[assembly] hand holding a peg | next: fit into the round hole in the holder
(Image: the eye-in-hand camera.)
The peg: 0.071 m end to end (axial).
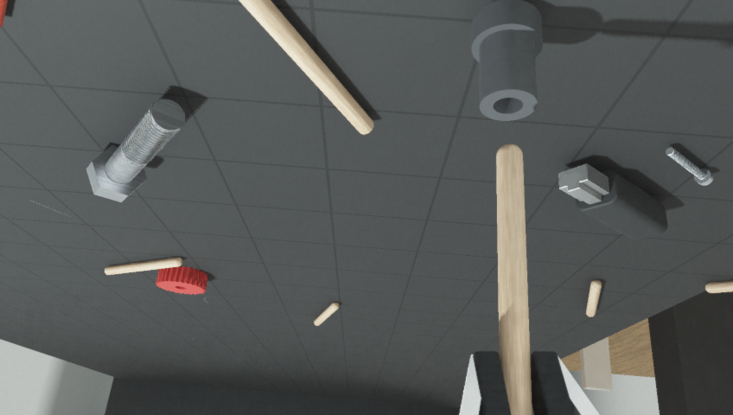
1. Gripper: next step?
It's lined up and straight, so push it straight in.
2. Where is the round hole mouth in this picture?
(508, 105)
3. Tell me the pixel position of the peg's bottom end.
(509, 145)
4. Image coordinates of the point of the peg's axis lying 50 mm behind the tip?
(514, 364)
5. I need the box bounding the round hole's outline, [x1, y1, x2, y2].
[493, 97, 523, 113]
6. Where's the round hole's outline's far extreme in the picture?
(508, 113)
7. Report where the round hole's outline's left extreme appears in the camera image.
(493, 106)
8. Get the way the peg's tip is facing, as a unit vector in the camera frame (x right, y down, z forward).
[0.08, -0.91, 0.40]
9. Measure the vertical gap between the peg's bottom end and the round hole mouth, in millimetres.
11 mm
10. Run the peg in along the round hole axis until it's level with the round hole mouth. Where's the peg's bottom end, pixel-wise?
(508, 105)
